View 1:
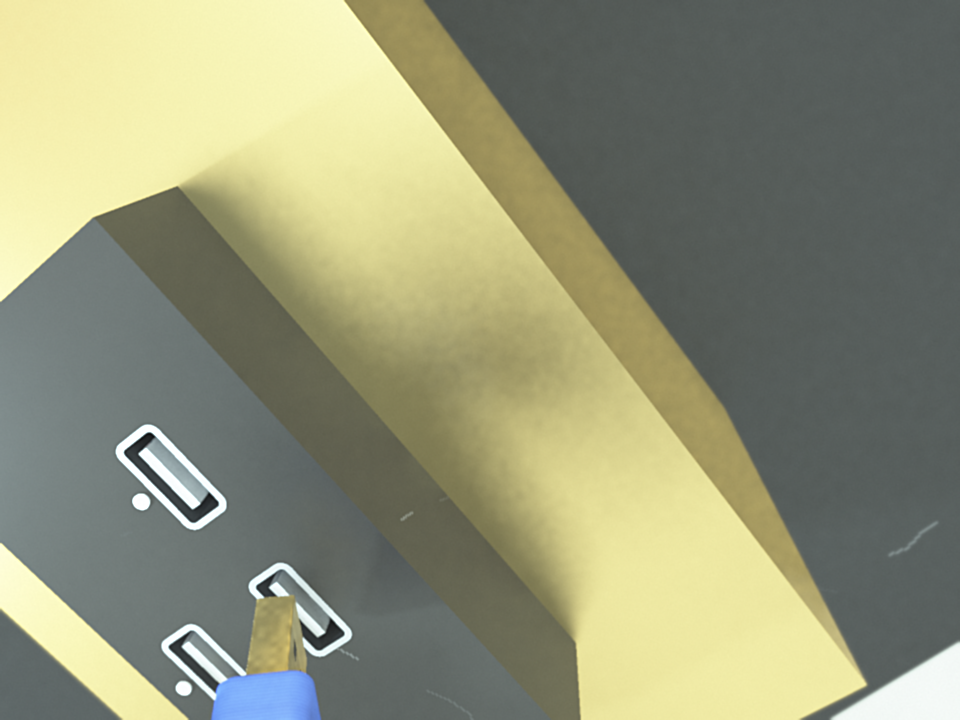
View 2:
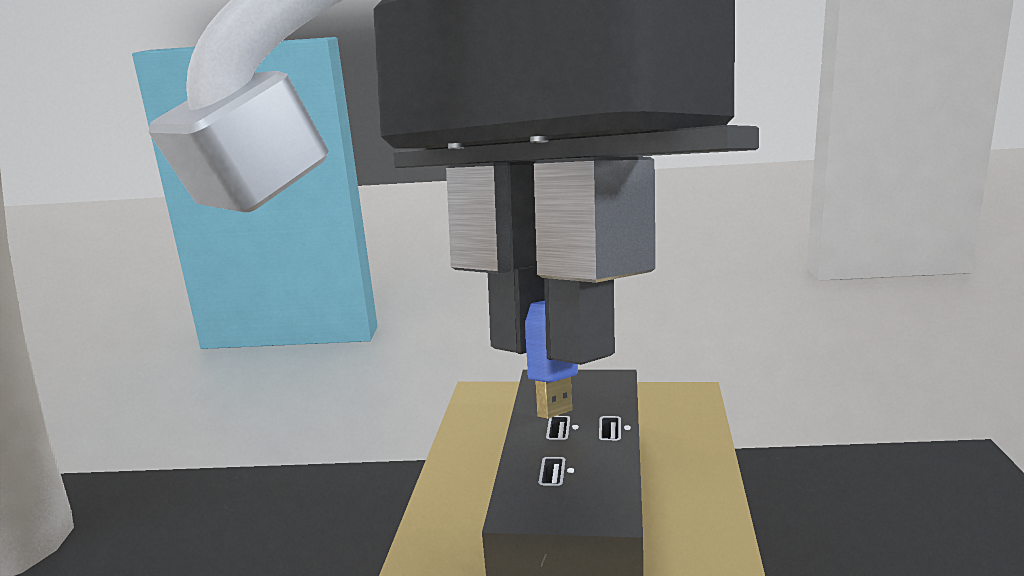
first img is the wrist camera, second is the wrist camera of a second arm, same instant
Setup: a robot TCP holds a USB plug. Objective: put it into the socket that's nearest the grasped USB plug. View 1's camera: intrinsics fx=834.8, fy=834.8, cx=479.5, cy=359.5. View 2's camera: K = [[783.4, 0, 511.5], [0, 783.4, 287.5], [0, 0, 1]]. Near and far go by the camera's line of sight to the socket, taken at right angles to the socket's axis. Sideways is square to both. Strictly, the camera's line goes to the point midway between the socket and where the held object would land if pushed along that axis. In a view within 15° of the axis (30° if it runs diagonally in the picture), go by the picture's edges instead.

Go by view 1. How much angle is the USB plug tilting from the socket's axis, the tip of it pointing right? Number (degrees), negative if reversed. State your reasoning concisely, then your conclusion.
Tip at (282, 629)
10 mm back along its center line: (275, 699)
If it were straight, that would be at (256, 687)
The difference has a component of 21.6 px right
At about 8.9 px/mm, that's 21.6 / 8.9 = 2.4 mm
Its tail end leans asin(2.4 / 10) = 14° that way, so its tip points left
Answer: -14

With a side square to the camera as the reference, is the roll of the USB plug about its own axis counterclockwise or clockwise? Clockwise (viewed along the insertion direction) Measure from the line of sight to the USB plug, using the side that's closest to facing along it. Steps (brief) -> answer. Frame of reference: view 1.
Across its tip, its midline runs from (264, 631) to (301, 627)
Square to the camera, that would run from (264, 628) to (301, 630)
So it's rolled about 12° counterclockwise
Answer: Counterclockwise

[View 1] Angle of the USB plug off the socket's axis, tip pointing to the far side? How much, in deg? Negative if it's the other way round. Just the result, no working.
-6

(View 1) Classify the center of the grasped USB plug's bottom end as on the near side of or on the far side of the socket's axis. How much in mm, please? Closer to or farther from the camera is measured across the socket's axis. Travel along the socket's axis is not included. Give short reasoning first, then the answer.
View 1: tip at (282, 629), socket at (300, 610)
View 2: tip at (555, 413), socket at (558, 427)
Let g be the gap along the axis, d the offset away from view 1's camera, and s the offset to the right in view 1
s ≈ -1.1 mm
In view 1 it looks 2.8 mm out along the axis: 0.64 g + 0.77 d + 0.01 s = 2.8
In view 2 it looks -0.8 mm across the axis (right is positive): 0.92 d - 0.38 s = -0.8
Solving: g = 6.0 mm, d = -1.3 mm
Answer: 1.3 mm to the near side

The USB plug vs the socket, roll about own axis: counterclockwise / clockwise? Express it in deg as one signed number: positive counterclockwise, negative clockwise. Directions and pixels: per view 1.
-37

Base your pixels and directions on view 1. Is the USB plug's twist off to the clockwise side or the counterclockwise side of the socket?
clockwise
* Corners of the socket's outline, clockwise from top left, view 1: (253, 586), (282, 566), (347, 634), (318, 652)
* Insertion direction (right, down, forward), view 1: [0.07, -0.35, 0.94]
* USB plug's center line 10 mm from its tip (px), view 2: (553, 382)
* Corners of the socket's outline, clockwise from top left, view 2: (551, 417), (567, 417), (565, 438), (548, 438)
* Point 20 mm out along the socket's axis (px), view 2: (555, 371)
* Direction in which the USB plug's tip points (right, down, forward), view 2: [0.06, 0.99, 0.10]
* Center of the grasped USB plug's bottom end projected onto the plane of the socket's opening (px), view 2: (556, 430)
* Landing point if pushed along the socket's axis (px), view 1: (295, 599)
